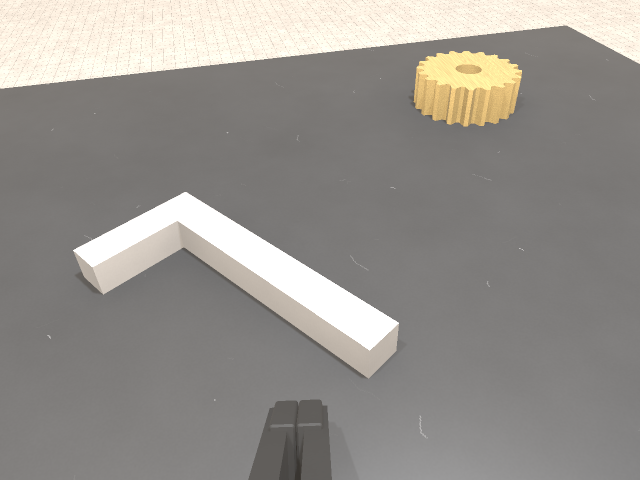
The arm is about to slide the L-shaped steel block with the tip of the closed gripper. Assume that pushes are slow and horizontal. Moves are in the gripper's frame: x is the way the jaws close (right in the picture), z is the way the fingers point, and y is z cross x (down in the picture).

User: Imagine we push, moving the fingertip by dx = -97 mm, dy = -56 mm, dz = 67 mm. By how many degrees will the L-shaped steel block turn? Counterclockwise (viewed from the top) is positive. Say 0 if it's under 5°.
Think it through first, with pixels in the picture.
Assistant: The push goes from [299, 433] to [61, 247].
In the picture, it goes mostly left.
The center of mass is at [229, 265].
The push's line passes below the center of mass.
Pushing left, below the center of mass, turns it clockwise.
Answer: -21

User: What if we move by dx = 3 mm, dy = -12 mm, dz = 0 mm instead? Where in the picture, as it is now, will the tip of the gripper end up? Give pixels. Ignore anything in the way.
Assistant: [309, 389]

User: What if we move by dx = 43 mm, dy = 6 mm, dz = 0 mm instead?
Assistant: [455, 450]

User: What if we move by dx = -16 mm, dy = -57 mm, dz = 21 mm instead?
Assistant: [245, 234]

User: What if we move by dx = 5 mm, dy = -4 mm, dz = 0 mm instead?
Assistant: [318, 416]

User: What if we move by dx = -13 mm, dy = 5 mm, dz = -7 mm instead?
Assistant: [250, 462]
